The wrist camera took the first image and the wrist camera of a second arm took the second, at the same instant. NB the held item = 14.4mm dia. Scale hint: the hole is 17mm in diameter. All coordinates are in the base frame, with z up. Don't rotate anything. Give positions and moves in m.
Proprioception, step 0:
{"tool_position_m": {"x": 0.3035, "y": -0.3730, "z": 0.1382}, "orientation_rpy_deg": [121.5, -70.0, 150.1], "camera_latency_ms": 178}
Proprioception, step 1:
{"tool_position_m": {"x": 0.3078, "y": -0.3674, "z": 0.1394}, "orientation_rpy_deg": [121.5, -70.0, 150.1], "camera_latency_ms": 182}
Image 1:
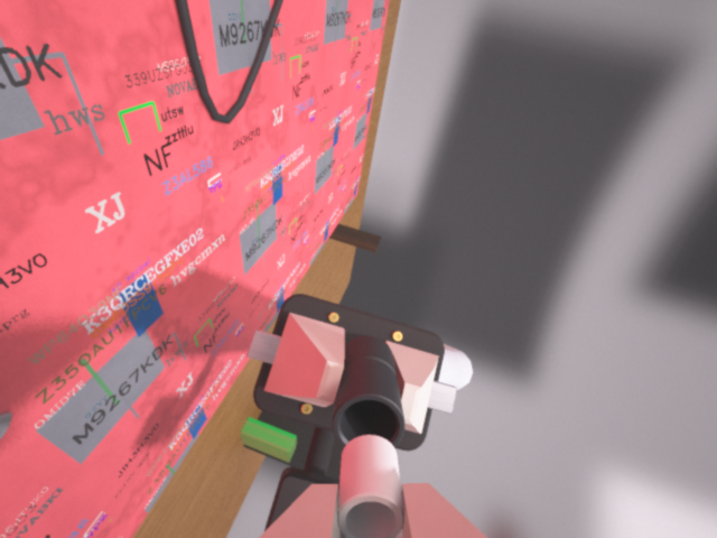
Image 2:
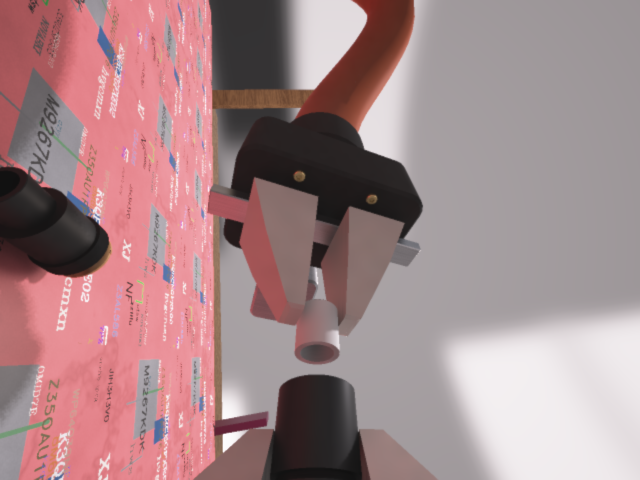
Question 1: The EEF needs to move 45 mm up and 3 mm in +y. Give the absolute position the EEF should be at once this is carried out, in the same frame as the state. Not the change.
{"x": 0.3078, "y": -0.3644, "z": 0.1844}

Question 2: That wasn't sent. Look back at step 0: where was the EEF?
{"x": 0.3035, "y": -0.3730, "z": 0.1382}
